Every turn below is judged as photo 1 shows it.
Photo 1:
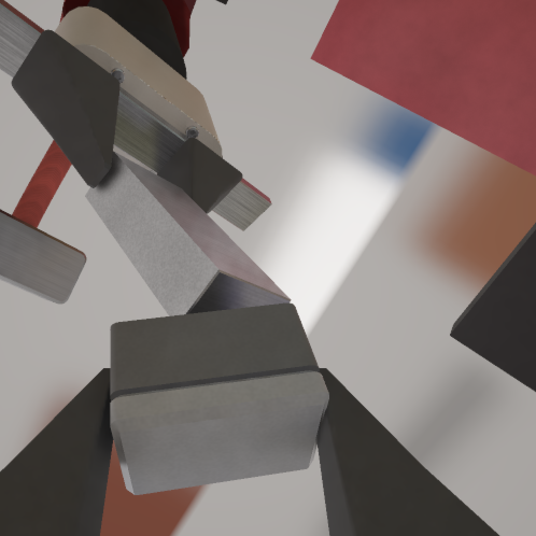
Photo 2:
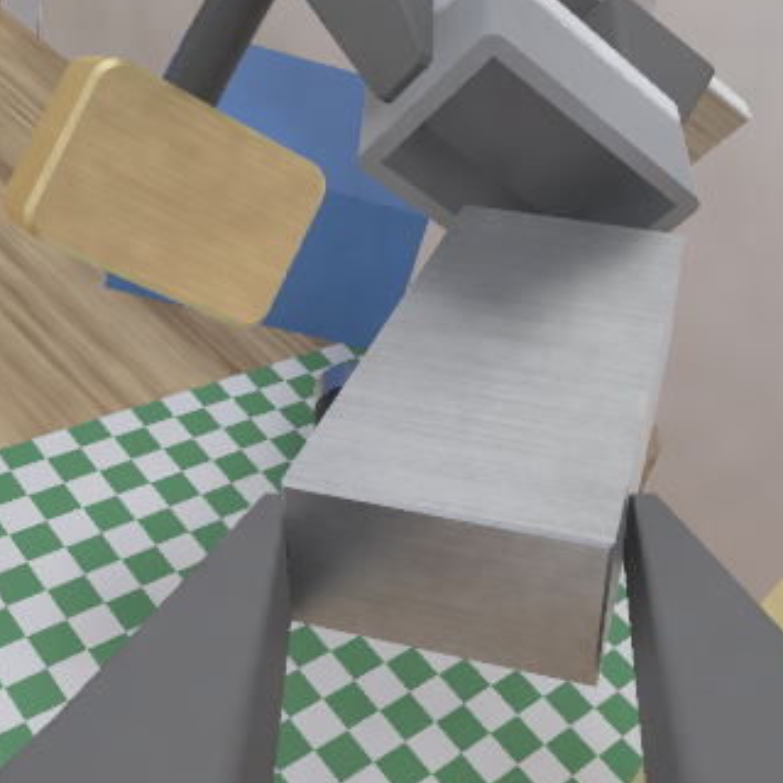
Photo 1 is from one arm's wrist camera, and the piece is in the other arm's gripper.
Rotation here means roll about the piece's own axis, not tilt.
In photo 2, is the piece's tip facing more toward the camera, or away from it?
away
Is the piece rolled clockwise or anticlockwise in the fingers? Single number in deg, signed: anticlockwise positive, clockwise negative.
1.9
